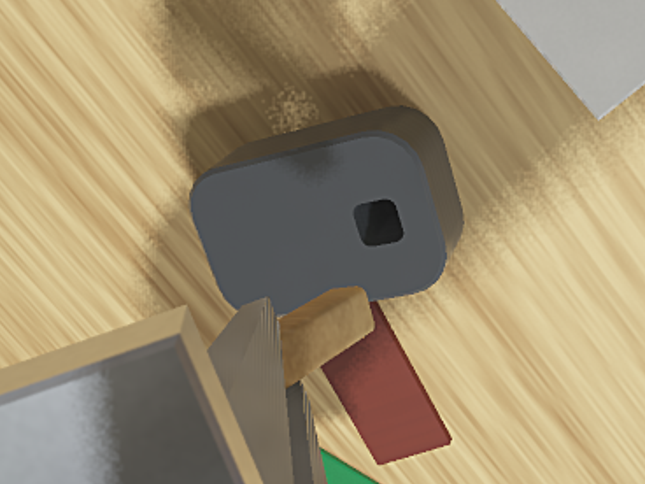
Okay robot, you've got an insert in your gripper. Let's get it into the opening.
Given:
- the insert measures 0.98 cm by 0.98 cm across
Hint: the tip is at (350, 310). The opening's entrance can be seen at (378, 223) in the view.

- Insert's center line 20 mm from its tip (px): (291, 347)
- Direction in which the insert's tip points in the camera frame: [0.55, -0.35, 0.76]
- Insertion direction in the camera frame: [0.28, -0.44, 0.85]
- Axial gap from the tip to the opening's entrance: 43.4 mm
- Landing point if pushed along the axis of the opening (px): (402, 231)
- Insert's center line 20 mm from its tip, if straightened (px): (319, 358)
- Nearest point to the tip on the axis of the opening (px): (322, 299)

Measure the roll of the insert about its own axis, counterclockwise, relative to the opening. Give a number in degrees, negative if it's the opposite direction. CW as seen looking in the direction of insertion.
1

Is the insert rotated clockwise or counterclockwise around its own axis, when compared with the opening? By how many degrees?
Counterclockwise, 1°

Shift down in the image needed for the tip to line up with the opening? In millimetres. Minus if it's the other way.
-1.6

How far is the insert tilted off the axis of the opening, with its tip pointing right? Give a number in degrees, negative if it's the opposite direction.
17

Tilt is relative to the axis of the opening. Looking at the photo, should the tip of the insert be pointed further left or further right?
It should be pointed further left.

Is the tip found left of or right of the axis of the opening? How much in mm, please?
Right, 5.9 mm

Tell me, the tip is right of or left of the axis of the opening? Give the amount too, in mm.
Right, 5.9 mm

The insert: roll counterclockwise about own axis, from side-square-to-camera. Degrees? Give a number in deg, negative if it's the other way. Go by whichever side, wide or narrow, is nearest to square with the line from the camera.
-21
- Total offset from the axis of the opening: 6.1 mm
